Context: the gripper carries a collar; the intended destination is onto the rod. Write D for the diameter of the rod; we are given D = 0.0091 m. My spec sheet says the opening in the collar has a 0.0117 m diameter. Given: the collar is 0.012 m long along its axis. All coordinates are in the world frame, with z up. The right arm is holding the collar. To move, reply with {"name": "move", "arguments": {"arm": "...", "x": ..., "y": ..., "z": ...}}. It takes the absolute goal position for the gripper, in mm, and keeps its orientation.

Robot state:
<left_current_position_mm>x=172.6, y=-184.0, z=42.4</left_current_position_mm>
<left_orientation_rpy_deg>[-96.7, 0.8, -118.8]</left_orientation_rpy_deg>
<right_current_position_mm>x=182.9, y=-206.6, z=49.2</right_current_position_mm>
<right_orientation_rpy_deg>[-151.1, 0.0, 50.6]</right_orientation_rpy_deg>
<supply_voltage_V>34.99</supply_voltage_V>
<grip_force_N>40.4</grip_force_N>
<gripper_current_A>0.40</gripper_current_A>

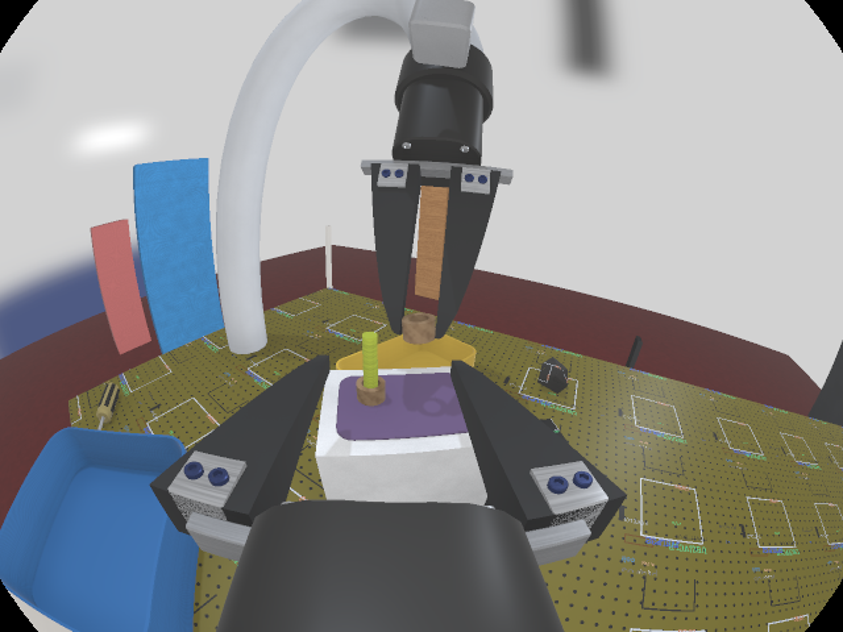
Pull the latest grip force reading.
40.4 N

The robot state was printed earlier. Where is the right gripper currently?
x=182.9, y=-206.6, z=49.2
